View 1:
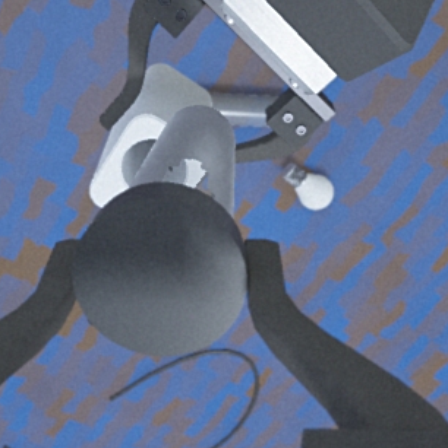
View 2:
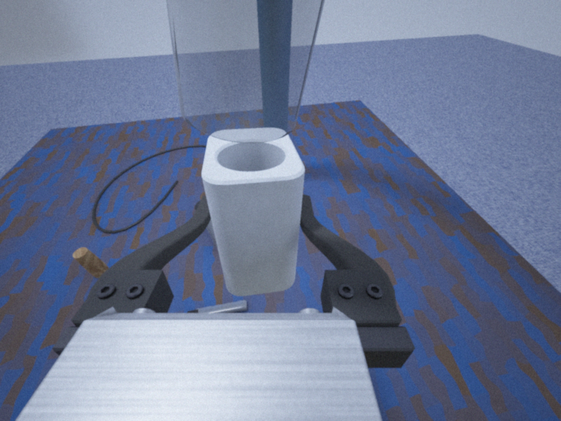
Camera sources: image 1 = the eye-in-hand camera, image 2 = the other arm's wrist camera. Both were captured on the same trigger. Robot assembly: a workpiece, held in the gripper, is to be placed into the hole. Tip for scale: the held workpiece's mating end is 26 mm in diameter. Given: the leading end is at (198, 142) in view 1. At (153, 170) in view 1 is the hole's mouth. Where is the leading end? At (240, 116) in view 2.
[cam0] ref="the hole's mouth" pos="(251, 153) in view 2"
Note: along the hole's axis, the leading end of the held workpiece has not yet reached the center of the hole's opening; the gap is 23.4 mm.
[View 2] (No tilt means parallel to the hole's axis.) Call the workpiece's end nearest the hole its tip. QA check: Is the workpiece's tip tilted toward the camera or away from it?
The tip is tilted 8° away from the camera.

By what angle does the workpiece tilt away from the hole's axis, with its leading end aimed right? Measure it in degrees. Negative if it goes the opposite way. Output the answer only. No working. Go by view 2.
-8

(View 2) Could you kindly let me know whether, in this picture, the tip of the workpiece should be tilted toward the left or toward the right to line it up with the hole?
The tip should be tilted toward the right.

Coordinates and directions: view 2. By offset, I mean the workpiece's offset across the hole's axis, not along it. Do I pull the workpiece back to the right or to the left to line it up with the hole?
right

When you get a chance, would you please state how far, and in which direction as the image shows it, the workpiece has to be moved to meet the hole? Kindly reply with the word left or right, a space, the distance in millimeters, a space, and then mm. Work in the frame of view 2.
right 2 mm

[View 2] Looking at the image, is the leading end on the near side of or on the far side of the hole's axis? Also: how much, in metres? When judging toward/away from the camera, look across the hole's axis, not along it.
Near side, 0.029 m

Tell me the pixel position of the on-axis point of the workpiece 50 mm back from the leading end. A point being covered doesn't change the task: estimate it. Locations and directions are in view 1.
(187, 181)

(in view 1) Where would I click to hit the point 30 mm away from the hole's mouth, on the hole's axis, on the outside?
(146, 207)

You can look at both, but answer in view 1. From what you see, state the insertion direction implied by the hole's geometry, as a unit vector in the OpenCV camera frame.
[0.04, -0.58, 0.81]

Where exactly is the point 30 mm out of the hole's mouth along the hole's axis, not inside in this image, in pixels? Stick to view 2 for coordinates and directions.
(245, 64)

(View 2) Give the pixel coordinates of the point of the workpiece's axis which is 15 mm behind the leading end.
(244, 39)

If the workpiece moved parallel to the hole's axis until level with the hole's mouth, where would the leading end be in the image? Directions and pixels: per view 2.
(247, 197)

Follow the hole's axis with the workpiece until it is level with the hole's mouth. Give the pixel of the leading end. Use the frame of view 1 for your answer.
(200, 117)

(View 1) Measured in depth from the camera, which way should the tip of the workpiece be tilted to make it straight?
Toward the camera
